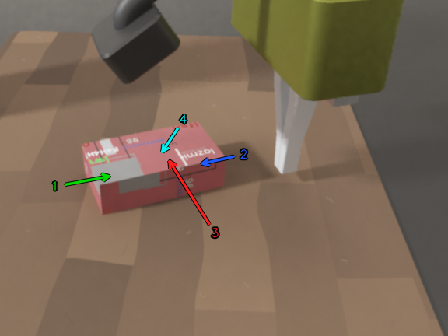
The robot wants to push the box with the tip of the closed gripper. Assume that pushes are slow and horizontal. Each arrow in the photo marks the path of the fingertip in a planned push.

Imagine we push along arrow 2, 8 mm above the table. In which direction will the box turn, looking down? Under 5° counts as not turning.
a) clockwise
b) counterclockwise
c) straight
c
